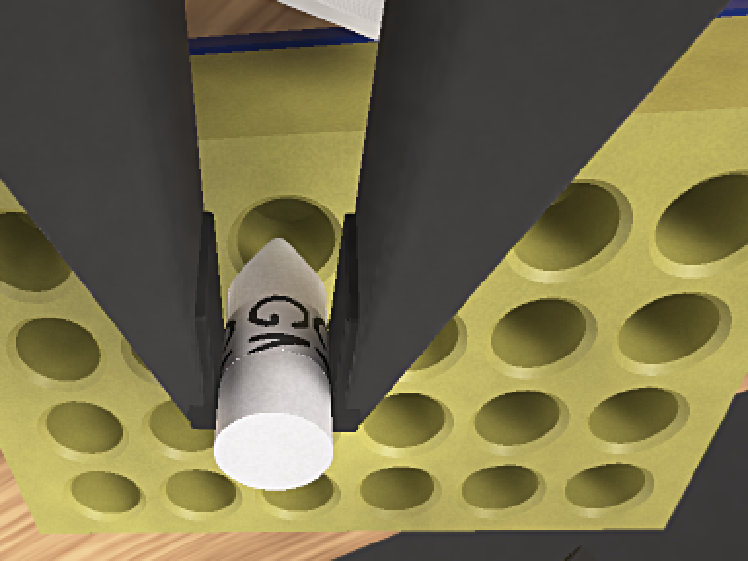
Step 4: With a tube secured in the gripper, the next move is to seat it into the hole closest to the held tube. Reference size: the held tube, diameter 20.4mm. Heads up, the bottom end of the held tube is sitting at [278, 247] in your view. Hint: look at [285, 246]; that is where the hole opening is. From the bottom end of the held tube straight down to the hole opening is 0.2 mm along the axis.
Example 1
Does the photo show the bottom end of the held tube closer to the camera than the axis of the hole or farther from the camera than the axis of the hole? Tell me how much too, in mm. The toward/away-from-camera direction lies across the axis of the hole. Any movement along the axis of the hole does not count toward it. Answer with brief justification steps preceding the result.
Tip at [278, 247], hole at [285, 246]
Gap along the axis ≈ 0.2 mm
Pushed straight in, it lands at [278, 246]
Its miss has a component of 0.1 px farther from the camera
Scale that way ≈ 3.76 px/mm
Offset = 0.1 / 3.76 = 0.0 mm
=> 0.0 mm
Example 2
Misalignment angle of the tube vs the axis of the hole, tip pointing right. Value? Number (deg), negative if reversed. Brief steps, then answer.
Tip at [278, 247]
50 mm back along its center line: [274, 408]
If it were straight, that would be at [274, 408]
The difference has a component of 0.0 px right
At about 5.54 px/mm, that's 0.0 / 5.54 = 0.0 mm
Its back end leans asin(0.0 / 50) = 0° that way
=> 0
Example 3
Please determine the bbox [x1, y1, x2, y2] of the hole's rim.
[236, 203, 335, 286]
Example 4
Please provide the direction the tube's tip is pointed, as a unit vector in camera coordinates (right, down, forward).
[0.06, -0.73, 0.68]
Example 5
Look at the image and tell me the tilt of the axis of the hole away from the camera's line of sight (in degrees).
35°
